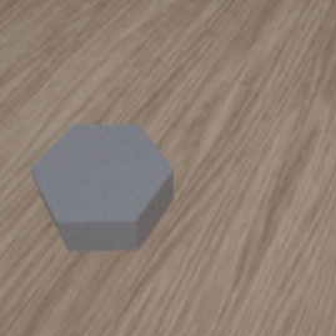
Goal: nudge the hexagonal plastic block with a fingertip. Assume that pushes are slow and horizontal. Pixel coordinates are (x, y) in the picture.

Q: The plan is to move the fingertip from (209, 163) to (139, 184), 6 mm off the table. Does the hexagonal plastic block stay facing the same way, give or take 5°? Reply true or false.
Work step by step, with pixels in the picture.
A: In the picture, it goes mostly left.
The center of mass is at (105, 185). Projected to the push's height, it's at (106, 192).
The push's line passes through the center of mass.
Pushing left, through the center of mass, slides it with almost no turn.
Answer: true
